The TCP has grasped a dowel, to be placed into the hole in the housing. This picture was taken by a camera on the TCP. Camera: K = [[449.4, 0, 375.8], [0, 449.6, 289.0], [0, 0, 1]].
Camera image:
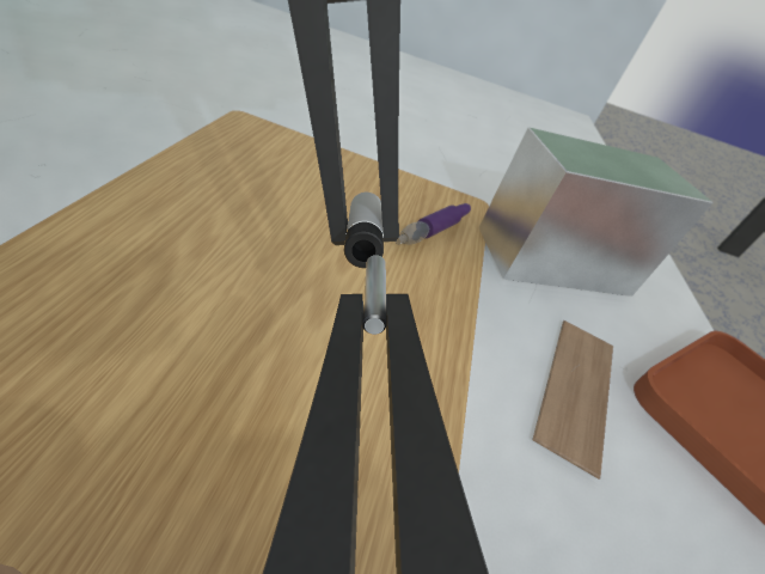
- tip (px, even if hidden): (376, 262)
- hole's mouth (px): (363, 250)
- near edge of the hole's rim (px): (364, 239)
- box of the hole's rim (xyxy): [351, 239, 375, 261]
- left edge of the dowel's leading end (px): (368, 262)
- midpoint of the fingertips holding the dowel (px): (374, 309)
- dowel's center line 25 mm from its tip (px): (374, 316)
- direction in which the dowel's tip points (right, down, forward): [0.01, -0.51, 0.86]
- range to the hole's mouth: 12.4 cm
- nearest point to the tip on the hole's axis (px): (363, 262)
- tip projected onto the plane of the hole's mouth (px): (376, 251)
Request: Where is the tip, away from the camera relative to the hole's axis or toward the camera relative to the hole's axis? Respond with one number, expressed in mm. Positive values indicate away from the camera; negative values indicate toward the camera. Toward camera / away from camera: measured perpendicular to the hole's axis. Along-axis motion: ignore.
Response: 0.1
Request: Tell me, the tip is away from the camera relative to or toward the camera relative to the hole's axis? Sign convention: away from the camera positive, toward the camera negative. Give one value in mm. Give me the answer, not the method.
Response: 0.1
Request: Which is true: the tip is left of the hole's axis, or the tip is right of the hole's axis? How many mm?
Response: right, 3.4 mm
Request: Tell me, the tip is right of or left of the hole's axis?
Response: right
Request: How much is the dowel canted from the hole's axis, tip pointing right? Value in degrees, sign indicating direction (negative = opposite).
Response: 0.6
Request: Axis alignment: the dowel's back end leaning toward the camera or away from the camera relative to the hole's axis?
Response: away
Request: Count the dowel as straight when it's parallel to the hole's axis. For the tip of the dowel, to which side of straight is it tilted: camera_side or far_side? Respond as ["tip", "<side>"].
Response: ["tip", "camera_side"]
